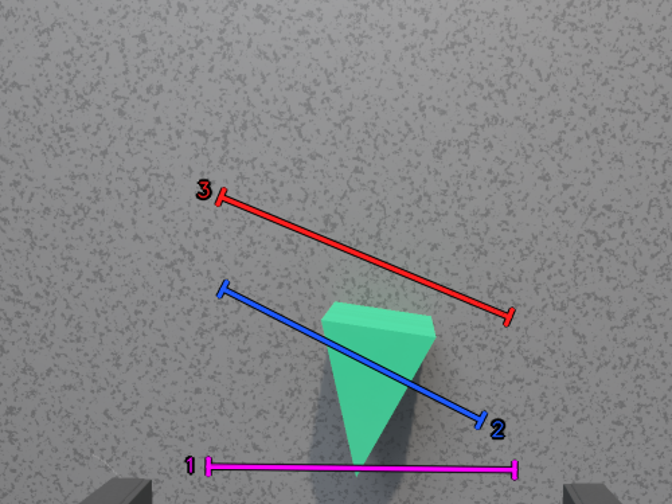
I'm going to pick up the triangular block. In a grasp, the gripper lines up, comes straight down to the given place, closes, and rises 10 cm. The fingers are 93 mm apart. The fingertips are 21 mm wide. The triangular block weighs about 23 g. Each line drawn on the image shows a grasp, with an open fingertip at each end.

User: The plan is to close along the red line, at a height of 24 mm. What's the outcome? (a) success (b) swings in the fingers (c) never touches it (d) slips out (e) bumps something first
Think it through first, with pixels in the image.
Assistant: Open fingertips: (221, 196) and (509, 317)
Way in: clear.
Between the pads: nothing. They close 2 mm to the side of it.
Answer: c
